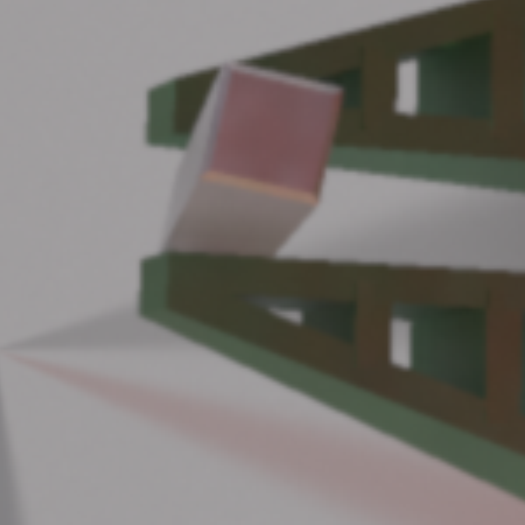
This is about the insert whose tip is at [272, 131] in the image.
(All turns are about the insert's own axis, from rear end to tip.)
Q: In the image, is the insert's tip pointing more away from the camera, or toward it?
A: Toward
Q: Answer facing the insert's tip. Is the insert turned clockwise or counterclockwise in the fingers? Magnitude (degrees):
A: Clockwise, 10°
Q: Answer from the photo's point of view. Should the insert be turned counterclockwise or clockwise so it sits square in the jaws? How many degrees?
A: Counterclockwise, 10°
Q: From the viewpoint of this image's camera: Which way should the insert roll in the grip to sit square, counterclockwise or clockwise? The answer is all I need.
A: Counterclockwise
